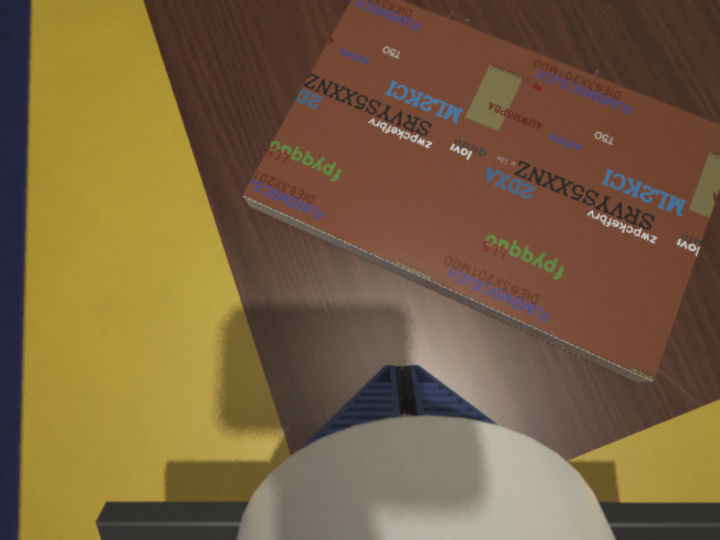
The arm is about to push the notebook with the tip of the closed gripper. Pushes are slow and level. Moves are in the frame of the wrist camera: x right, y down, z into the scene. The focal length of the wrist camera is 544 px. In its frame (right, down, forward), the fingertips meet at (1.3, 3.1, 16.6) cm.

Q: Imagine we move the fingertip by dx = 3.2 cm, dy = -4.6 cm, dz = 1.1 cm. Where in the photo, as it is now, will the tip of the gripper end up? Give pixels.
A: (496, 225)

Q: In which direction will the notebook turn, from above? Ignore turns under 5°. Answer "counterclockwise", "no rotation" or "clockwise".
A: counterclockwise
